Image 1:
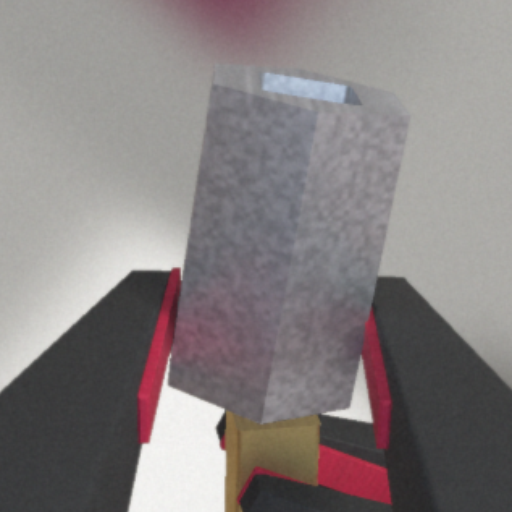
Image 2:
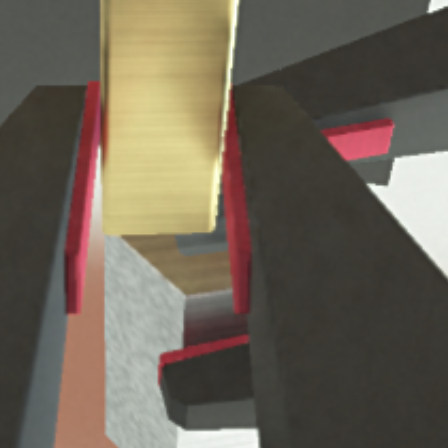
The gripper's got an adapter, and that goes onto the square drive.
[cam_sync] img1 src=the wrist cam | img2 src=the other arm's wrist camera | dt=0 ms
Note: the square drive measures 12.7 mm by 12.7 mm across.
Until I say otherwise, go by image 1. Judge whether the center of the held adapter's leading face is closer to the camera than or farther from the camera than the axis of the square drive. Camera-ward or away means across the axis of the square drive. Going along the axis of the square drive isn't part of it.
closer
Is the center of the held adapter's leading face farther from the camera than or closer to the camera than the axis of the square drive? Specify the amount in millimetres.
9.1 mm closer
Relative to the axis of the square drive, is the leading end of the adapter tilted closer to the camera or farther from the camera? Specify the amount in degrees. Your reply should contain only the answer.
1 degree closer
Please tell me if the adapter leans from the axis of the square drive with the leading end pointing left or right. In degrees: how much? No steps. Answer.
8 degrees left
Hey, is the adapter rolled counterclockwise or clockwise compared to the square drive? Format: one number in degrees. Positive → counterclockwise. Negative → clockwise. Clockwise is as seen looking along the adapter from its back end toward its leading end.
-8
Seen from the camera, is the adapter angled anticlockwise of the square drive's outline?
No
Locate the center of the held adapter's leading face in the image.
[257, 374]
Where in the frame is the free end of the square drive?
[272, 406]
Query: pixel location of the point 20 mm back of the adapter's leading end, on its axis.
[281, 242]
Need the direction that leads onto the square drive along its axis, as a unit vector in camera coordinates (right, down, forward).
[-0.04, 0.95, 0.30]
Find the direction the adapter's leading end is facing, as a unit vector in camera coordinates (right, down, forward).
[-0.17, 0.95, 0.27]
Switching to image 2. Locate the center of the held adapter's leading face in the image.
[222, 209]
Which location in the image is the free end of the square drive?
[156, 187]
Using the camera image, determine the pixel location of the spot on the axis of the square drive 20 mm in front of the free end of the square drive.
[151, 283]
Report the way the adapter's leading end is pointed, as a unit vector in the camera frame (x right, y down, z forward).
[0.05, -0.81, -0.59]
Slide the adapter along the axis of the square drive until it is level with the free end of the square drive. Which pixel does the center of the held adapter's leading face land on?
[227, 158]
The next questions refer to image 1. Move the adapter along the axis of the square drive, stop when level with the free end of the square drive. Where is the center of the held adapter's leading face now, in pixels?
[255, 438]
